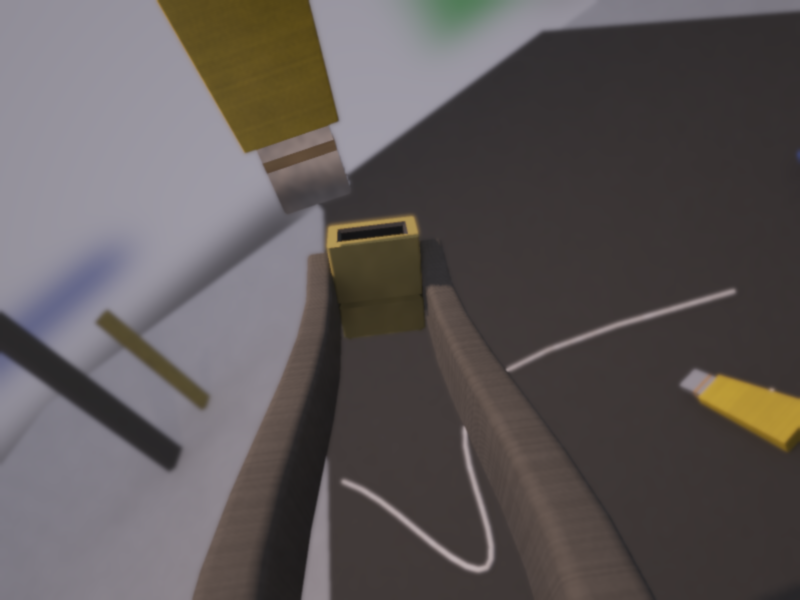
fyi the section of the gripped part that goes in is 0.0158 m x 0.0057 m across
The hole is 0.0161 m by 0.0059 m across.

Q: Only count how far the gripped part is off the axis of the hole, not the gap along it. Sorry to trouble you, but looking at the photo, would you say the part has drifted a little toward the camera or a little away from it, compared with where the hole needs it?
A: toward
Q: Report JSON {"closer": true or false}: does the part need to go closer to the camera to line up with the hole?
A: {"closer": false}
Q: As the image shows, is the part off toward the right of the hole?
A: No
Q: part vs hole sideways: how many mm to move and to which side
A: 11 mm, right
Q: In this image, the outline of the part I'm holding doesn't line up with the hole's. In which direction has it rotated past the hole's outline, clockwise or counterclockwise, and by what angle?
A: Counterclockwise, 4.1°.
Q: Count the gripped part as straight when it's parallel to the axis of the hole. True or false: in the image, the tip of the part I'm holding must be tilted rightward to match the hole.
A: False
